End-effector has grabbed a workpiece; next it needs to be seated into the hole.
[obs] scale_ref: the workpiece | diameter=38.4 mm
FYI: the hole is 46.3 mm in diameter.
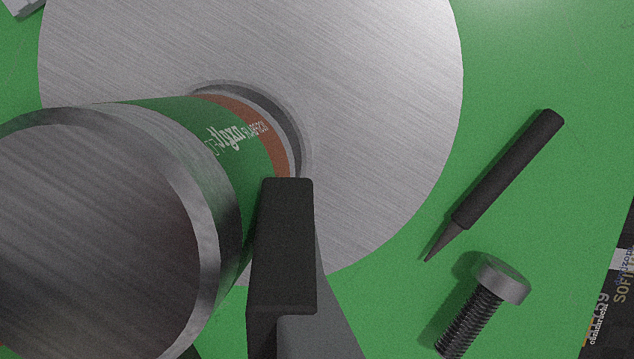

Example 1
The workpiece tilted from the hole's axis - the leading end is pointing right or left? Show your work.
Leading end at (222, 168)
50 mm back along its center line: (127, 224)
If it were straight, that would be at (163, 249)
The difference has a component of 34.7 px left
At about 6.29 px/mm, that's 34.7 / 6.29 = 5.5 mm
Its back end leans asin(5.5 / 50) = 6° that way, so its leading end points right
Final answer: Right
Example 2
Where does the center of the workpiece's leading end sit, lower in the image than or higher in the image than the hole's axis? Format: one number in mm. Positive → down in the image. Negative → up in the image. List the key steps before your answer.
Leading end at (222, 168), hole at (226, 161)
Gap along the axis ≈ 24.2 mm
Pushed straight in, it lands at (237, 148)
Its miss has a component of 13.3 px up in the image
Scale that way ≈ 3.21 px/mm
Offset = 13.3 / 3.21 = 4.1 mm
Final answer: -4.1
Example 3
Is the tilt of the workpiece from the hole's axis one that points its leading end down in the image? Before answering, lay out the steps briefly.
Leading end at (222, 168)
50 mm back along its center line: (127, 224)
If it were straight, that would be at (163, 249)
The difference has a component of 23.4 px up in the image
At about 5.88 px/mm, that's 23.4 / 5.88 = 4.0 mm
Its back end leans asin(4.0 / 50) = 5° that way, so its leading end points down in the image
Final answer: Yes
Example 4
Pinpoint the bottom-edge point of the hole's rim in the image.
(229, 231)
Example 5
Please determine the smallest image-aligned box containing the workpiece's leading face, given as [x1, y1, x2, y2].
[158, 101, 288, 232]
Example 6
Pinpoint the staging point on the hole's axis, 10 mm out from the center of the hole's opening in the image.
(219, 169)
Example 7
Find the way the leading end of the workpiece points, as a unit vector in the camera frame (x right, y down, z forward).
[0.12, -0.20, 0.97]
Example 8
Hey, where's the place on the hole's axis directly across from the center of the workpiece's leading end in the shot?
(209, 184)
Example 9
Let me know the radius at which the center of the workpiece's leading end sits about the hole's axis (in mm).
5.6
